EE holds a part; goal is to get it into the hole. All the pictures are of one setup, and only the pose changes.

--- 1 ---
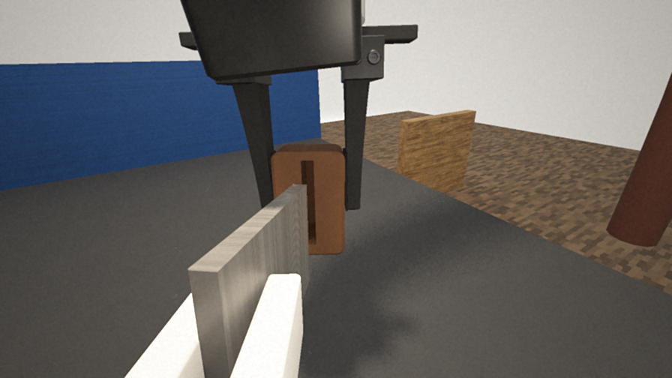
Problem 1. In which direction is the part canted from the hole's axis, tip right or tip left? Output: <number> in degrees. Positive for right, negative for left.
9

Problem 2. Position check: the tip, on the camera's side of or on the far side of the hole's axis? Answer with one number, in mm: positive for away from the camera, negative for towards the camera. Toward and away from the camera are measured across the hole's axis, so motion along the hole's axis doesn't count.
6.1

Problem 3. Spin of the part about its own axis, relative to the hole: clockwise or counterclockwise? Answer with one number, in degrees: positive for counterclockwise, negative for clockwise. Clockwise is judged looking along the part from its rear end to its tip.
0
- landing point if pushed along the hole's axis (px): [305, 215]

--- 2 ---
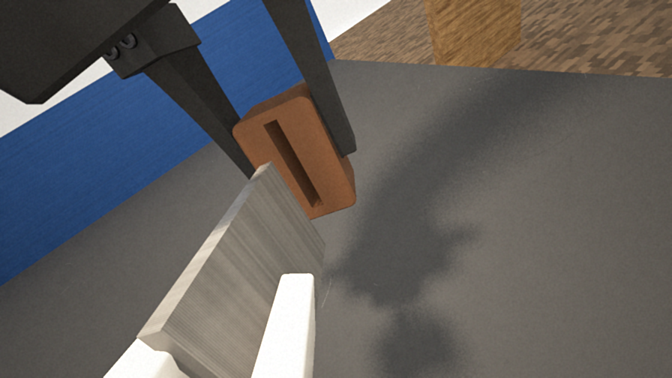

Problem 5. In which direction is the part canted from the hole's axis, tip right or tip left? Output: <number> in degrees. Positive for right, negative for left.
4

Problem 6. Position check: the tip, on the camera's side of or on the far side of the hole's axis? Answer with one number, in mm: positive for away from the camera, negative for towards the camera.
11.1

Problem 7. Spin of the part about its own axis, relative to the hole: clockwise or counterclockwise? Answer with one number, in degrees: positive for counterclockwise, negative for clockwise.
3
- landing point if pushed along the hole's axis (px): [299, 189]
